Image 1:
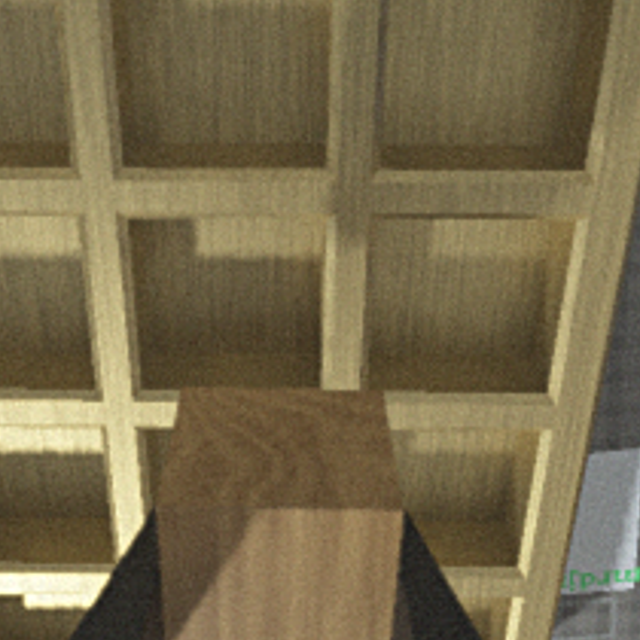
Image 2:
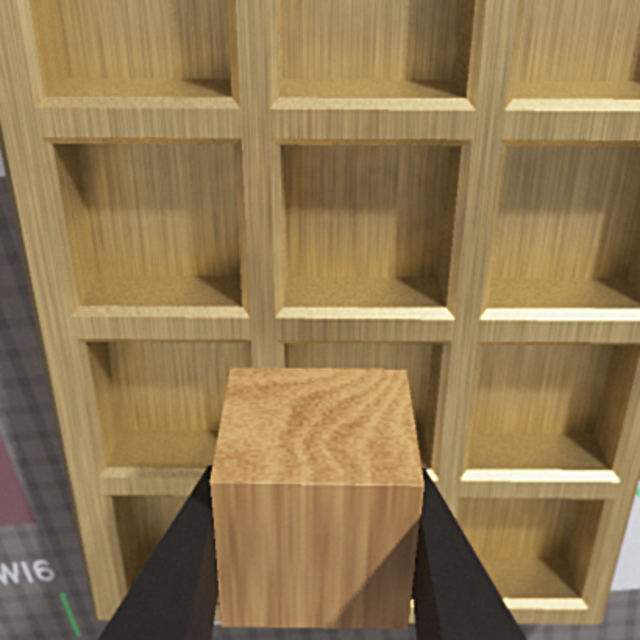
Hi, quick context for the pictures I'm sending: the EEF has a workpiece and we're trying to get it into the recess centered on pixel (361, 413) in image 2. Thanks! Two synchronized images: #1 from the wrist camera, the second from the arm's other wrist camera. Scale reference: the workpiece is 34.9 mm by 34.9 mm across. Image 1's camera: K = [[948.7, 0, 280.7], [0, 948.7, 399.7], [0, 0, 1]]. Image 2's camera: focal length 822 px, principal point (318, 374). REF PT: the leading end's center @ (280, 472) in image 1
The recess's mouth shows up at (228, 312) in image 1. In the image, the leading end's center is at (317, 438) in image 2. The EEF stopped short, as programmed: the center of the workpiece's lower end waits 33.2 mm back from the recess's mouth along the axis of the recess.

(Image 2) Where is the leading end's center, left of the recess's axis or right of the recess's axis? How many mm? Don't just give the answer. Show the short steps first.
Leading end at (317, 438), recess at (361, 413)
Gap along the axis ≈ 33.2 mm
Pushed straight in, it lands at (318, 358)
Its miss has a component of 41.2 px left
Scale that way ≈ 4.0 px/mm
Offset = 41.2 / 4.0 = 10.3 mm
So: 10.3 mm left
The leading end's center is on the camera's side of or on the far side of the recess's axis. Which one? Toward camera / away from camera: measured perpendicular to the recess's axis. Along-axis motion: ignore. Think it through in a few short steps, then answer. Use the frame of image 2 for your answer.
Image 2: leading end at (317, 438), recess at (361, 413)
Image 1: leading end at (280, 472), recess at (228, 312)
Let g be the gap along the axis, d the offset away from image 2's camera, and s the offset to the right in image 2
s ≈ -10.3 mm
In image 2 it looks 4.6 mm out along the axis: 0.56 g + 0.83 d + 0.04 s = 4.6
In image 1 it looks 27.4 mm out along the axis: 0.43 g - 0.89 d + 0.17 s = 27.4
Solving: g = 33.5 mm, d = -16.6 mm
So: Camera's side
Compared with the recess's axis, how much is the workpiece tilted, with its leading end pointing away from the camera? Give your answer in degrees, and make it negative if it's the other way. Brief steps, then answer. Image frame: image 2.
Leading end at (317, 438)
30 mm back along its center line: (316, 539)
If it were straight, that would be at (315, 536)
The difference has a component of 2.7 px away from the camera
At about 4.17 px/mm, that's 2.7 / 4.17 = 0.6 mm
Its tail end leans asin(0.6 / 30) = 1° that way, so its leading end points towards the camera
So: -1
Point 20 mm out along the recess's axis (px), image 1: (222, 359)
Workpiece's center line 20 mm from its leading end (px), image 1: (279, 540)
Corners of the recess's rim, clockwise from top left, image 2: (283, 346), (443, 347), (431, 474), (286, 473)
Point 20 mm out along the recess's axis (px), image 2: (364, 461)
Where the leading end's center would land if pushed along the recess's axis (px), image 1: (282, 382)
